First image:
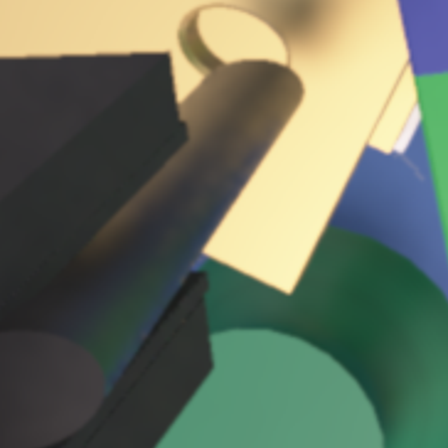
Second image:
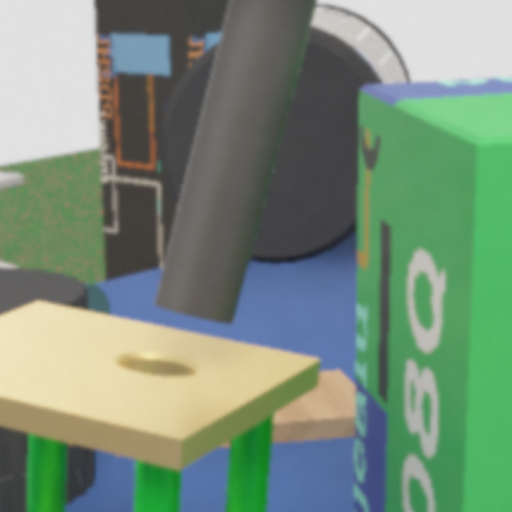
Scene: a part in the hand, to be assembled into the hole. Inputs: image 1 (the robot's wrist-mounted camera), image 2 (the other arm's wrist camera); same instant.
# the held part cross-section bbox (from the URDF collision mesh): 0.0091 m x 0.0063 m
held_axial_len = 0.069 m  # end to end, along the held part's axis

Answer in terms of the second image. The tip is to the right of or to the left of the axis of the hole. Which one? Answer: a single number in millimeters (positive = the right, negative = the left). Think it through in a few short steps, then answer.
Tip at (193, 314), hole at (157, 364)
Gap along the axis ≈ 6.6 mm
Pushed straight in, it lands at (190, 370)
Its miss has a component of 32.9 px to the right
Scale that way ≈ 8.8 px/mm
Offset = 32.9 / 8.8 = 3.7 mm
Answer: 3.7
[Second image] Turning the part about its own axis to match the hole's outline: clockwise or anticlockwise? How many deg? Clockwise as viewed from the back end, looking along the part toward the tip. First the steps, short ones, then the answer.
Across its tip, its midline runs from (154, 304) to (232, 323)
Matched to the hole, that would run from (159, 303) to (228, 324)
So it's rolled about 30° anticlockwise
Answer: clockwise, 30°
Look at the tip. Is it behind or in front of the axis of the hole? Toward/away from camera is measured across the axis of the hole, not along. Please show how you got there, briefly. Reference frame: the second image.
The second image: tip at (193, 314), hole at (157, 364)
The first image: tip at (250, 94), hole at (234, 48)
Let g be the gap along the axis, d the offset away from the second image's camera, and s the offset to the right in the second image
s ≈ 3.7 mm
In the second image it looks 5.8 mm out along the axis: 0.95 g + 0.31 d = 5.8
In the first image it looks 1.9 mm out along the axis: 0.49 g - 0.59 d - 0.64 s = 1.9
Solving: g = 6.7 mm, d = -1.7 mm
Answer: in front
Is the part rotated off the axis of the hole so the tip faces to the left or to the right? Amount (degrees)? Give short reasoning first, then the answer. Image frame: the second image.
Tip at (193, 314)
30 mm back along its center line: (263, 40)
If it were straight, that would be at (209, 34)
The difference has a component of 55.0 px to the right
At about 9.5 px/mm, that's 55.0 / 9.5 = 5.8 mm
Its back end leans asin(5.8 / 30) = 11° that way, so its tip points to the left
Answer: left, 11°
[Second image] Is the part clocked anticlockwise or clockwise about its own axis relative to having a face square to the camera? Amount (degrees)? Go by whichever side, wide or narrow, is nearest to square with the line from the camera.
anticlockwise, 5°
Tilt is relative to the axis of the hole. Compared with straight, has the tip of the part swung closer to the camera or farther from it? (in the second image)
closer
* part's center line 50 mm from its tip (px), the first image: (105, 274)
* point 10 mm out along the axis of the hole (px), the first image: (190, 90)
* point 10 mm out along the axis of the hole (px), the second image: (161, 278)
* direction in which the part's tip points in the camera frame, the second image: [-0.23, 0.94, 0.27]
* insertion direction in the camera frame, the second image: [-0.03, 0.91, 0.42]
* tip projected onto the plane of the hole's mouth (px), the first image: (277, 66)
